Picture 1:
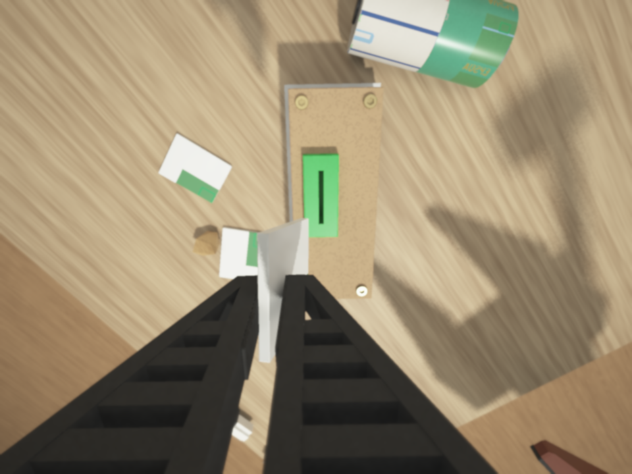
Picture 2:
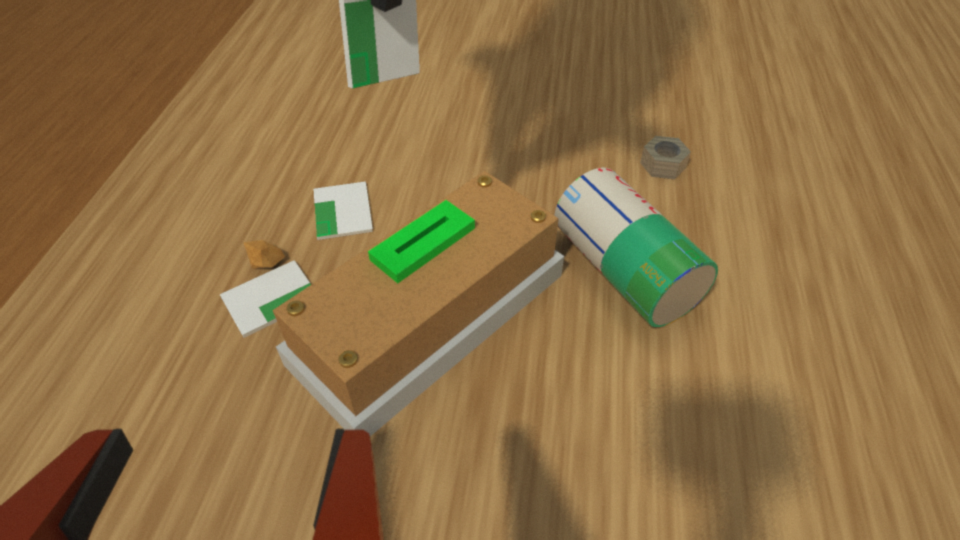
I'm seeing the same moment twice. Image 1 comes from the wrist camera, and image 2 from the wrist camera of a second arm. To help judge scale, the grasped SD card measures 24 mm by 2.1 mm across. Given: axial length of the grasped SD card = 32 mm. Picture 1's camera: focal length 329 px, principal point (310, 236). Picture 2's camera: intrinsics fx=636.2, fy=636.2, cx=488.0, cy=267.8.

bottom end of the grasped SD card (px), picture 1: (304, 262)
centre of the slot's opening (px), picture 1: (321, 198)
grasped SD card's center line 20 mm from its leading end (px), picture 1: (283, 281)
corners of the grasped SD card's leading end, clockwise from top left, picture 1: (301, 218), (308, 218), (308, 304), (300, 303)
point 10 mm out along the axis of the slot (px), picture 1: (322, 204)
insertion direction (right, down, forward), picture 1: [0.00, -0.36, 0.93]
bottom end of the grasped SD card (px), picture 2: (385, 80)
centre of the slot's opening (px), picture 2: (422, 234)
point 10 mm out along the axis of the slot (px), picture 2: (420, 213)
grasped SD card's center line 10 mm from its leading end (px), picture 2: (382, 44)
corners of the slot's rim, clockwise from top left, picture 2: (393, 250), (445, 215), (449, 218), (398, 254)
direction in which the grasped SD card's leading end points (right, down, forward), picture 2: [-0.01, 0.86, 0.51]
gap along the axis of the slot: 60 mm
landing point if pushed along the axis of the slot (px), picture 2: (404, 228)
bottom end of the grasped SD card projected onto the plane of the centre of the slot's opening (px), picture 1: (306, 204)
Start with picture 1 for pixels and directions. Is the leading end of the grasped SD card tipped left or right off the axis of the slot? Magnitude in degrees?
13 degrees right
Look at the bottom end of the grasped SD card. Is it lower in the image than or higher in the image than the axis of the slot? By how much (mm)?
3 mm lower
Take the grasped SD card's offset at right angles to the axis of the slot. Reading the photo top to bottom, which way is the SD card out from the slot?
Toward the bottom
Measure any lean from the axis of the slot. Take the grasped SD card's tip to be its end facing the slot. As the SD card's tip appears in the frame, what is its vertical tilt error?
Tip tilted down
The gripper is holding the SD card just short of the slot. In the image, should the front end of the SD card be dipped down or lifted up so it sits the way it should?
up
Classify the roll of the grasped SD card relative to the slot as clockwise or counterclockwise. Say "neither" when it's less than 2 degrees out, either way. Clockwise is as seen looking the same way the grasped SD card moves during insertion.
neither
